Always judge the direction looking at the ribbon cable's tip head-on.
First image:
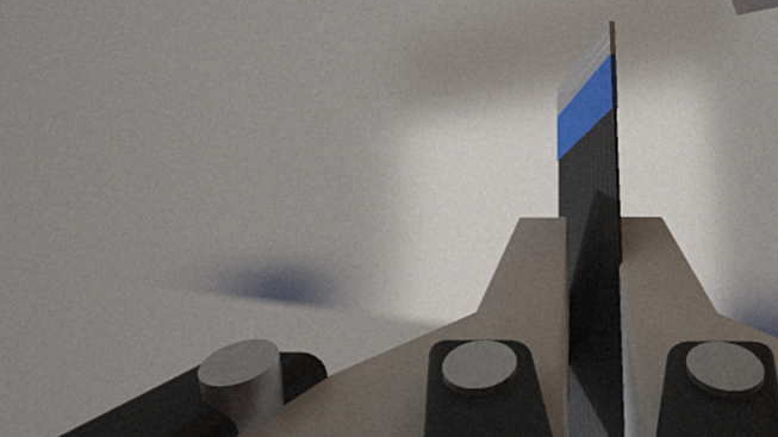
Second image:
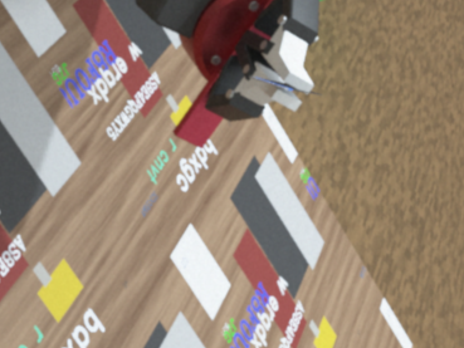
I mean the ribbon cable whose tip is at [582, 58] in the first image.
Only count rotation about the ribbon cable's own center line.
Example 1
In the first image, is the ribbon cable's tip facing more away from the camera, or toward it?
Away
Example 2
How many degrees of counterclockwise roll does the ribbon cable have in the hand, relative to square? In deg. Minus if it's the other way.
19
